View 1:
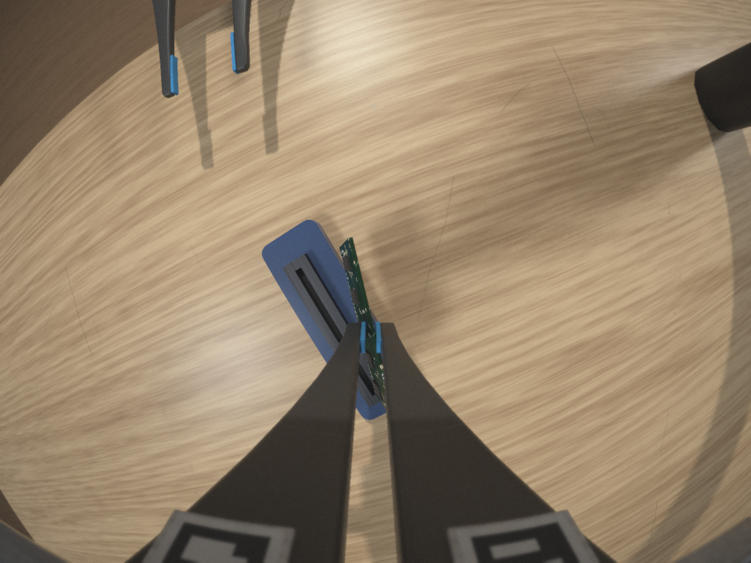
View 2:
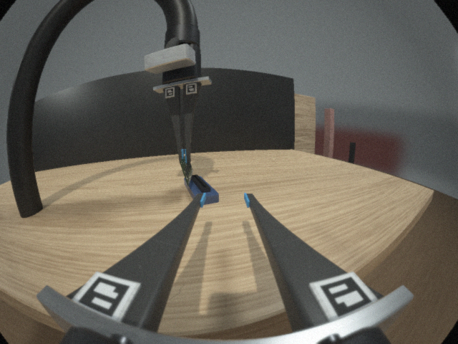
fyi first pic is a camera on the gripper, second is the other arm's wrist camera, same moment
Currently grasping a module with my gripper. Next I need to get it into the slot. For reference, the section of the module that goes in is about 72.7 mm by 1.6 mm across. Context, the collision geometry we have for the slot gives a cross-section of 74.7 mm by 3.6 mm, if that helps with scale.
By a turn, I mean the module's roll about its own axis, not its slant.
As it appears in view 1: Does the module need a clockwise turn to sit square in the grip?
yes
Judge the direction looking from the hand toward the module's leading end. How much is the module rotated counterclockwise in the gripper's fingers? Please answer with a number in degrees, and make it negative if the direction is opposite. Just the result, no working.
13.6
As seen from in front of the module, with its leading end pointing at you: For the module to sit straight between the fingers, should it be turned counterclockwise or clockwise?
counterclockwise
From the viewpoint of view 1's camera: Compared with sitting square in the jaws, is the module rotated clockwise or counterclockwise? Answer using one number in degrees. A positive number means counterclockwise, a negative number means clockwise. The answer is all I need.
13.6
